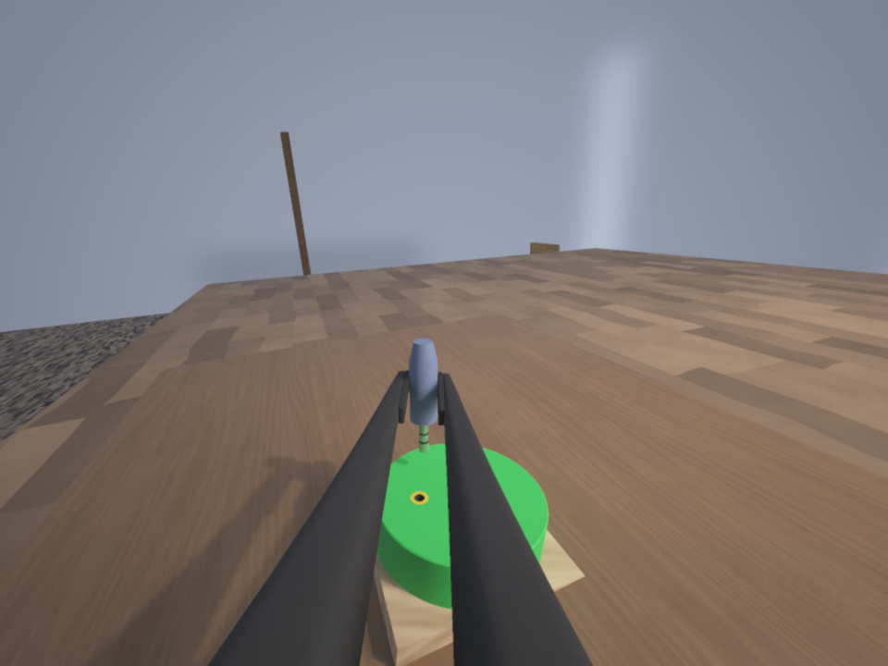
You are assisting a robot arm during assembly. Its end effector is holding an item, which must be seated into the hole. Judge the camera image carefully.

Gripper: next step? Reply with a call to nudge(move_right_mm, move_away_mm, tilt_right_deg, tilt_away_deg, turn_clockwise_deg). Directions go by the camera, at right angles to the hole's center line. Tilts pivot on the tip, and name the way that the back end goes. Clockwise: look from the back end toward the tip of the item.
nudge(-0.5, -15.1, 3, 1, 0)

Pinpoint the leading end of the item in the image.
(423, 451)

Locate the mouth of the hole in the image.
(419, 497)

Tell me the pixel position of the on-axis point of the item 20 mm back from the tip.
(423, 403)

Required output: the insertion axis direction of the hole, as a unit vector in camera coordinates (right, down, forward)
[-0.07, 0.96, 0.27]

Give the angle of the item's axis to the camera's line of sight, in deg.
54

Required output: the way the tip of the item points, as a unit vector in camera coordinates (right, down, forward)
[-0.01, 0.96, 0.30]

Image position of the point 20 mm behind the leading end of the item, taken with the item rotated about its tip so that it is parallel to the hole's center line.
(426, 403)

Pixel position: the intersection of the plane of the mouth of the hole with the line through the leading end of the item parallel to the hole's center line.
(422, 469)

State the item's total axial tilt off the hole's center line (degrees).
4
